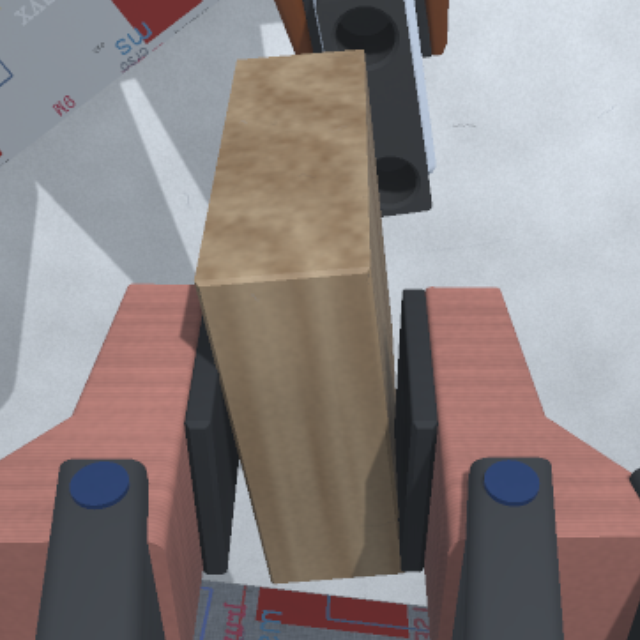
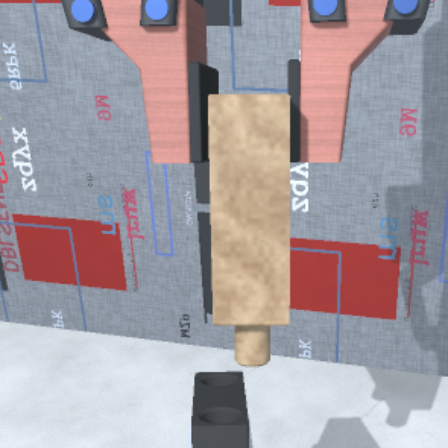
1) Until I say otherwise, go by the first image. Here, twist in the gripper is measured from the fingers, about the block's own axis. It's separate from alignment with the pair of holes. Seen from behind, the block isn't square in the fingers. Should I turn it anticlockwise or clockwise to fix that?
clockwise
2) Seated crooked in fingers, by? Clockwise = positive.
-7°
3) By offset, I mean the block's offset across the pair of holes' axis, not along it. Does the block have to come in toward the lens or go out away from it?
in
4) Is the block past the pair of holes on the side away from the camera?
Yes
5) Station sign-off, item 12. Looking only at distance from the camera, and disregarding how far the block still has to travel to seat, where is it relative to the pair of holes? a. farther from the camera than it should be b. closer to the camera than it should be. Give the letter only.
a
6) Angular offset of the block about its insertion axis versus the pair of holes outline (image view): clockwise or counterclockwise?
clockwise
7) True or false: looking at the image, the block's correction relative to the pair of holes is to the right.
True
